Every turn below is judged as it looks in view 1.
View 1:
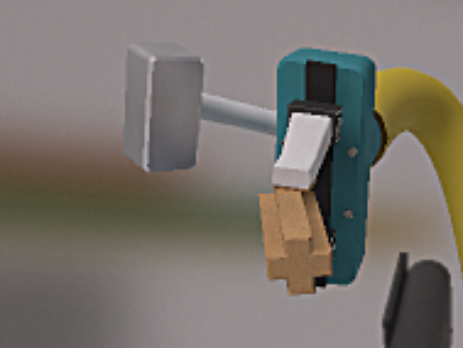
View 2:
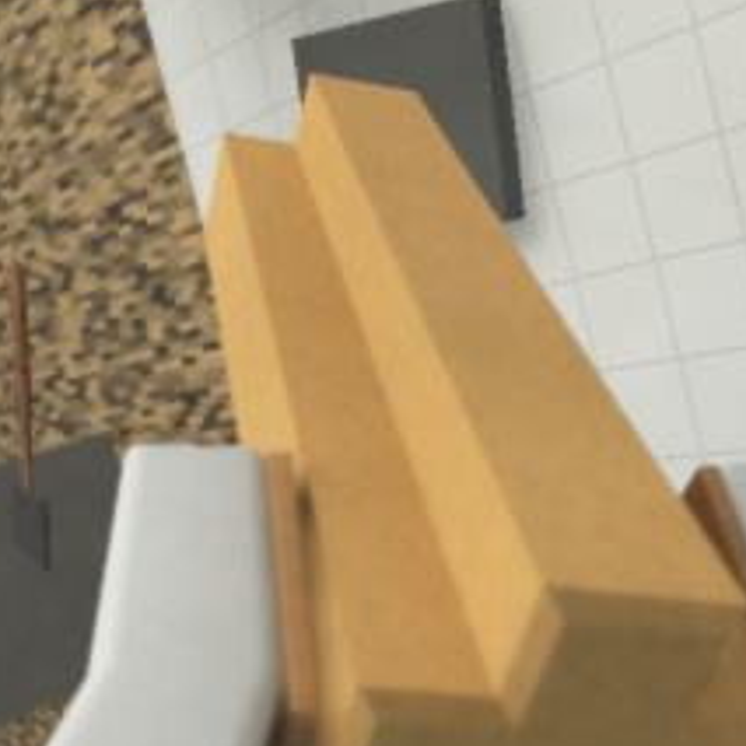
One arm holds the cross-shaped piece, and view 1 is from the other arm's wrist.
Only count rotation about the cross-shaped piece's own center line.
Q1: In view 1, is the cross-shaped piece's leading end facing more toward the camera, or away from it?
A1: toward
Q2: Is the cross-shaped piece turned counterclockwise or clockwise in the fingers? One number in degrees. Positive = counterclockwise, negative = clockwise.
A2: +6
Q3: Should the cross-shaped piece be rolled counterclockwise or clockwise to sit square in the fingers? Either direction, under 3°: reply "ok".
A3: clockwise
